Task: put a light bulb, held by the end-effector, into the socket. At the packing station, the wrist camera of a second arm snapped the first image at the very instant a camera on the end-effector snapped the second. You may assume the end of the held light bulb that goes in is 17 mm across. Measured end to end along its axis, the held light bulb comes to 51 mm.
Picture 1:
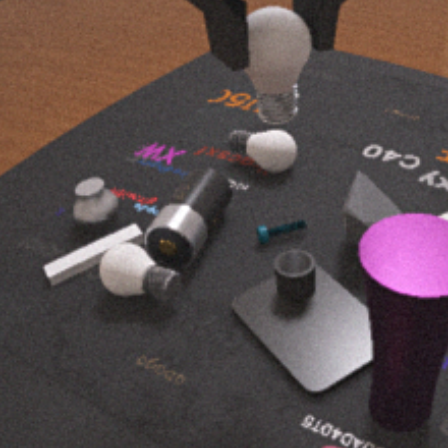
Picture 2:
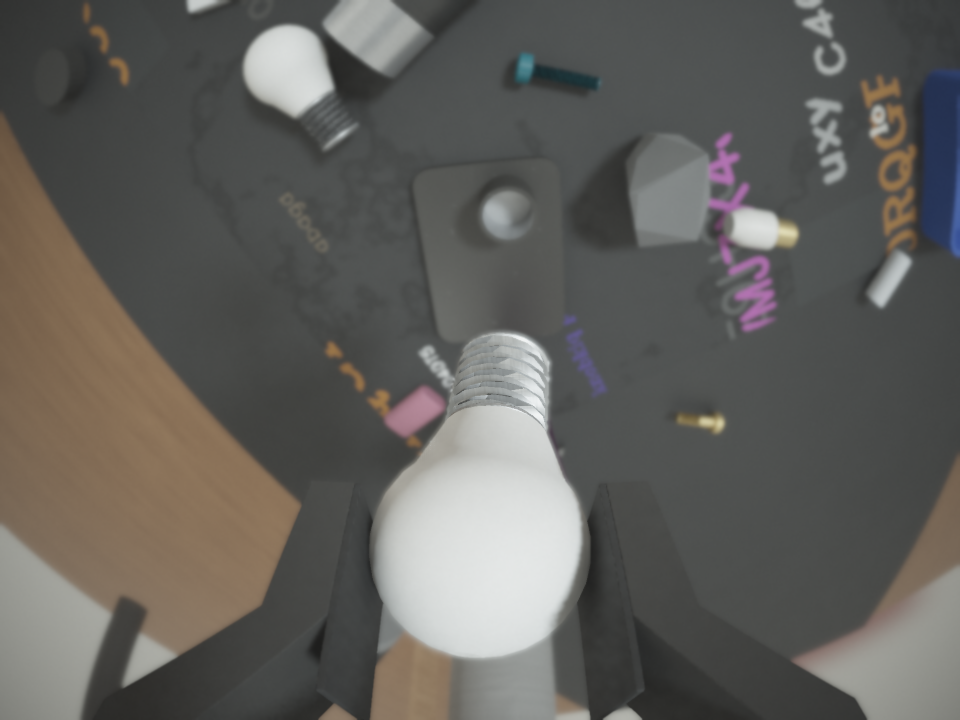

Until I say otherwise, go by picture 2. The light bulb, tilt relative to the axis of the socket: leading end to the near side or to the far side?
near side
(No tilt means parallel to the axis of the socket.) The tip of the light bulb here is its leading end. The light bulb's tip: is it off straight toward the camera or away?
Toward, by 9.6°.
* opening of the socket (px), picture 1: (294, 262)
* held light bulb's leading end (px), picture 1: (277, 113)
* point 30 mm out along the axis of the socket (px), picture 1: (291, 217)
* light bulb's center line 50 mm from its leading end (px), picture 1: (270, 14)
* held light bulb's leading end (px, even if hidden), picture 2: (503, 363)
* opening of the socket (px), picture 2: (508, 215)
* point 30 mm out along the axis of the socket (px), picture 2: (512, 246)
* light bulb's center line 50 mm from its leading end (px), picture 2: (466, 649)
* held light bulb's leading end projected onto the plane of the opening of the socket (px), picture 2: (497, 215)
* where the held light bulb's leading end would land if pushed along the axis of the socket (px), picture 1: (288, 265)
